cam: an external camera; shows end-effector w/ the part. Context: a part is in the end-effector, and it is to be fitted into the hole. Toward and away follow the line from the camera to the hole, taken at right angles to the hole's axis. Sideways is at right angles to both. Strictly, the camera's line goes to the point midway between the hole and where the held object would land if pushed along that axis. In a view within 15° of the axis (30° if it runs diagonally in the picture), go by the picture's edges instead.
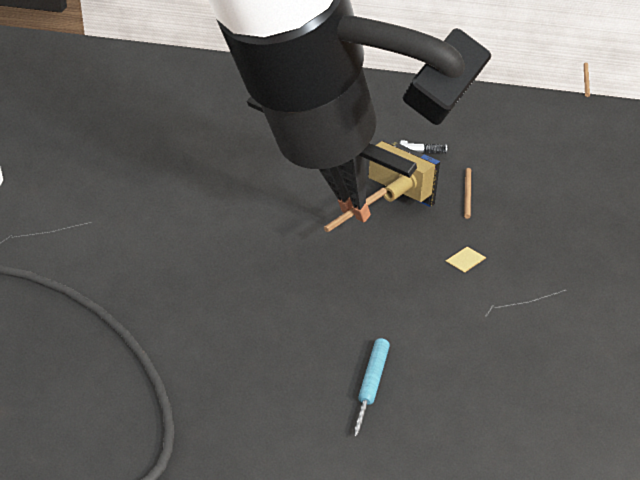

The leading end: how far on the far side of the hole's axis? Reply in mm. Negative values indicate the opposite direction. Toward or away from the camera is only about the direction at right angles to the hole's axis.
-1.9

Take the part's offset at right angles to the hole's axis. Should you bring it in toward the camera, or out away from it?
Out away from it

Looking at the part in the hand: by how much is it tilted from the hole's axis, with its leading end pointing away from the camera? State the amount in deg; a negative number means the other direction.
-1

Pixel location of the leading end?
[384, 190]

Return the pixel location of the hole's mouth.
[388, 194]

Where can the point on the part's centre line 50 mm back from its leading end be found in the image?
[340, 219]

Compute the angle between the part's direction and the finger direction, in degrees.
66 degrees

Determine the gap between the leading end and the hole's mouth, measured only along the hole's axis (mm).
3.1 mm

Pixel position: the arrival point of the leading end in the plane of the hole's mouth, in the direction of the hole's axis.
[386, 189]

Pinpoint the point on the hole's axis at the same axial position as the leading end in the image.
[386, 196]

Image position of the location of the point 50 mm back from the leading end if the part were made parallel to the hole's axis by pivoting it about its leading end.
[341, 220]
